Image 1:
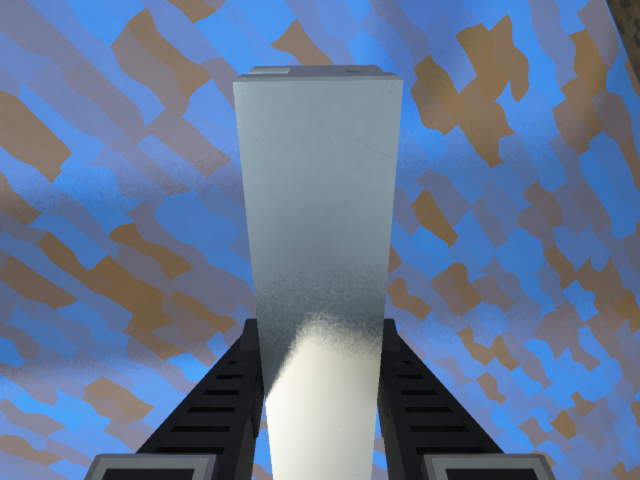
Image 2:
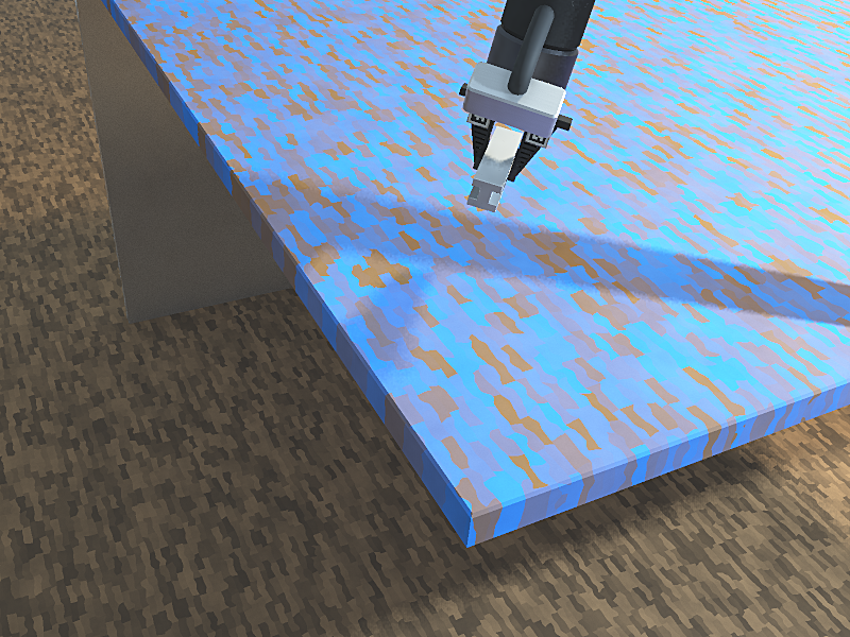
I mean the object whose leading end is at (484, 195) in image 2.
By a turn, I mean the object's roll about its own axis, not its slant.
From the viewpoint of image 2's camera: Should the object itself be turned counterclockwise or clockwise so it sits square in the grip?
clockwise
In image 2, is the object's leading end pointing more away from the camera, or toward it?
toward
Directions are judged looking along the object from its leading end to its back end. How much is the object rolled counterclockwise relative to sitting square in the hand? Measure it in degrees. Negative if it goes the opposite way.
2
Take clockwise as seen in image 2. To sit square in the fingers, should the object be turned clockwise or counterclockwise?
clockwise
